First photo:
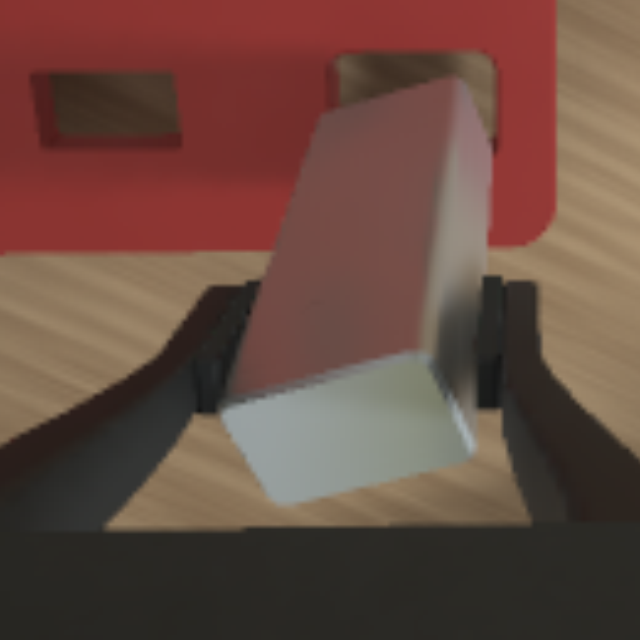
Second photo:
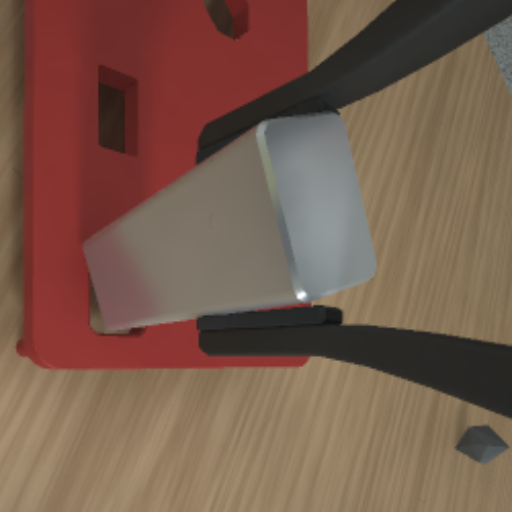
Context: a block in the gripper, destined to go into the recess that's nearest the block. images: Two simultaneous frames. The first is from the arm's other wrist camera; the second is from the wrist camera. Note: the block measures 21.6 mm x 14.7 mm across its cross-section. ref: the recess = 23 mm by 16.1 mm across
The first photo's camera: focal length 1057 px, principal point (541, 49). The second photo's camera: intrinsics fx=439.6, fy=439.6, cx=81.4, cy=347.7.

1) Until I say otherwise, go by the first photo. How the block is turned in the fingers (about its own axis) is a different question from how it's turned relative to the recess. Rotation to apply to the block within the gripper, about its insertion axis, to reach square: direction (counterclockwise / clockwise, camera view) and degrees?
clockwise, 17°
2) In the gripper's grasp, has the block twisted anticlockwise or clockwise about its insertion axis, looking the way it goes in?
Anticlockwise
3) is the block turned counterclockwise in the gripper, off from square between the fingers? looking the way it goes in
yes
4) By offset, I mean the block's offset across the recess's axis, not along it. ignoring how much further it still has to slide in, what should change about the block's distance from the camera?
make it closer
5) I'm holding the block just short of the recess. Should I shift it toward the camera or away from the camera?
I should shift it toward the camera.
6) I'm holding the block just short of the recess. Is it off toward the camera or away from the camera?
It's off away from the camera.
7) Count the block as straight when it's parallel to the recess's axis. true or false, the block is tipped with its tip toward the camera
true
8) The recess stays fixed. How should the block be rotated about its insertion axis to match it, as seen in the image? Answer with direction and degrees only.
clockwise 17 degrees
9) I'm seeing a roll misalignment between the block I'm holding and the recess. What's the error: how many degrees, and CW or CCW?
17° CCW
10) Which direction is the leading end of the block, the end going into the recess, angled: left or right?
left
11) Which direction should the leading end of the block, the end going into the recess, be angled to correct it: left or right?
right
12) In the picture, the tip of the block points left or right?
left
